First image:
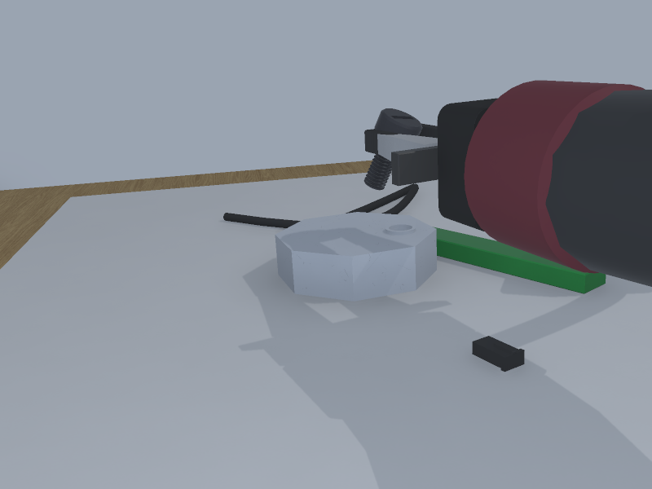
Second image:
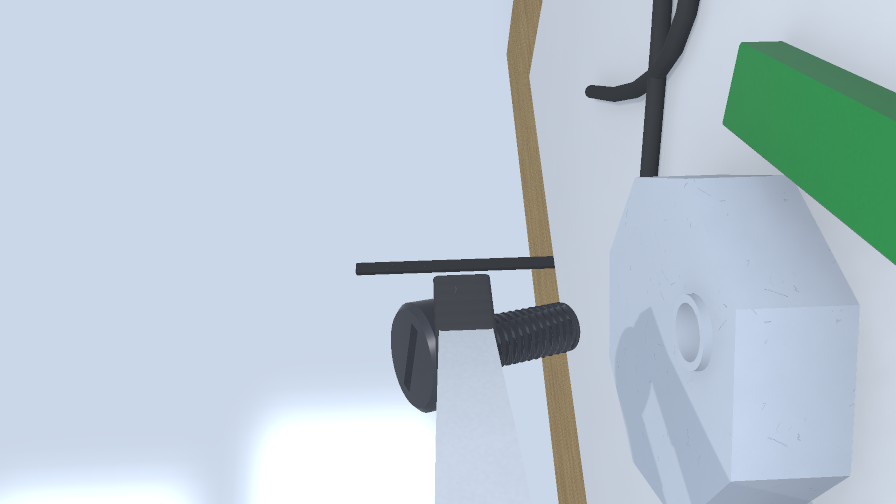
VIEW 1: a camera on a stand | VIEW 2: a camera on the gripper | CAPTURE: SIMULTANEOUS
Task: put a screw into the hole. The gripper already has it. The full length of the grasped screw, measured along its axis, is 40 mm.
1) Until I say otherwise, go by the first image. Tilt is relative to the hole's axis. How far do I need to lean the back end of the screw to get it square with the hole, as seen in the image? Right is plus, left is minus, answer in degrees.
-24°

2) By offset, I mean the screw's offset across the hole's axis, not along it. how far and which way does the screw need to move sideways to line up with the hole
13.5 mm right

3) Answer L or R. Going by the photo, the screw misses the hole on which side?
L

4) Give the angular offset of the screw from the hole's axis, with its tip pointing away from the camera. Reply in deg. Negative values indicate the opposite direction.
12

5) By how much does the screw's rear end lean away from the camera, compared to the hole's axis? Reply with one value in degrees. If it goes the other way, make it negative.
-12

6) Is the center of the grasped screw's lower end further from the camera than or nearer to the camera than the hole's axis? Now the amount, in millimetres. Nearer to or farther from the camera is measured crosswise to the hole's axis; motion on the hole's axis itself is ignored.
4.1 mm further

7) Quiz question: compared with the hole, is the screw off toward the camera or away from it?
Away from it
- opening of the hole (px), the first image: [400, 227]
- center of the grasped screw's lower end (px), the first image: [373, 184]
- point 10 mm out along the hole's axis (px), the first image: [400, 209]
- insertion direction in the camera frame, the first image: [0.06, 0.96, 0.29]
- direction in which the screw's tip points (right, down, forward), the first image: [-0.33, 0.82, 0.47]
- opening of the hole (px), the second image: [687, 332]
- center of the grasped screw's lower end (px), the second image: [565, 326]
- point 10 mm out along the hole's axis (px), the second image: [640, 334]
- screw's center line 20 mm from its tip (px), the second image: [492, 341]
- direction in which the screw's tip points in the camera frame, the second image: [0.88, -0.11, 0.46]
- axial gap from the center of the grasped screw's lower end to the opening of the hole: 23.1 mm
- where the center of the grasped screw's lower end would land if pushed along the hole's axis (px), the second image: [662, 322]
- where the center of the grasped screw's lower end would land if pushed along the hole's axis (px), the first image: [375, 226]
